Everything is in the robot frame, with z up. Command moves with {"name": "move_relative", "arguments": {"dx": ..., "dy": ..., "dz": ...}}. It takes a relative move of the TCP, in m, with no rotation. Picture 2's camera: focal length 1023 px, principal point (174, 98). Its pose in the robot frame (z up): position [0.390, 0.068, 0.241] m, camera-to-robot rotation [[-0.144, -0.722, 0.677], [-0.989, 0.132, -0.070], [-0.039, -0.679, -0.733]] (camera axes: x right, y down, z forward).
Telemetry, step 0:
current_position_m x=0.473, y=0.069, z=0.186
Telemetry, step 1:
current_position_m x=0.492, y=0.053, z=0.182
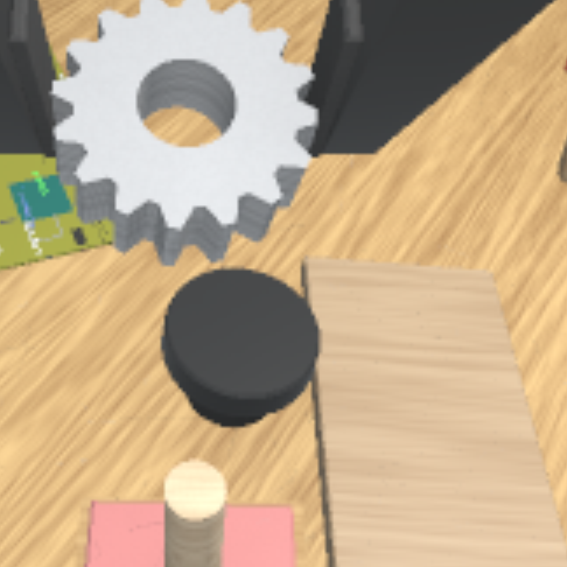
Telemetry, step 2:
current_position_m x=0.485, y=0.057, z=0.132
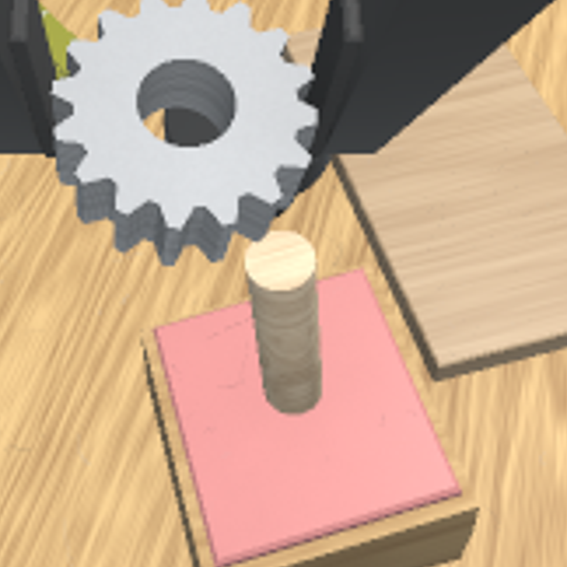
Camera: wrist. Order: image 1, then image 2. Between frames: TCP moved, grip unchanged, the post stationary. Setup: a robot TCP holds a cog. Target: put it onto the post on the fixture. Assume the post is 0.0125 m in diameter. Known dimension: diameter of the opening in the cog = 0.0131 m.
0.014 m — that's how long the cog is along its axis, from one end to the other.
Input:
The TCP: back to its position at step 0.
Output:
{"name": "move_relative", "arguments": {"dx": -0.012, "dy": 0.012, "dz": 0.054}}
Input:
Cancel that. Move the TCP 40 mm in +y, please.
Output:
{"name": "move_relative", "arguments": {"dx": 0.000, "dy": 0.040, "dz": 0.000}}
